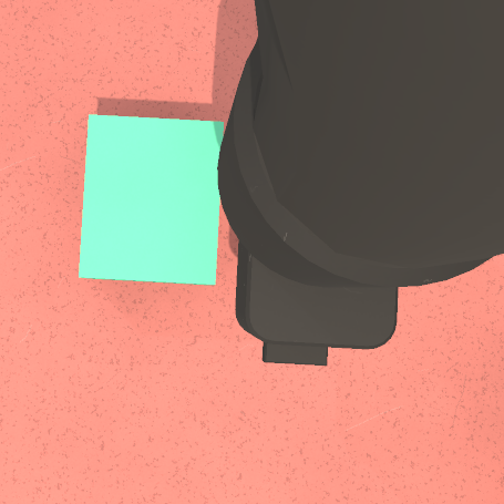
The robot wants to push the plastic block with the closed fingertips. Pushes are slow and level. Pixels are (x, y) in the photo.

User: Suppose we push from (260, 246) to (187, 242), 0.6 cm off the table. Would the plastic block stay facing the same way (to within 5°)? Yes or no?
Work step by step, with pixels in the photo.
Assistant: In the photo, it goes mostly left.
The center of mass is at (153, 204).
The push's line passes below the center of mass.
Pushing left, below the center of mass, turns it clockwise.
Answer: No
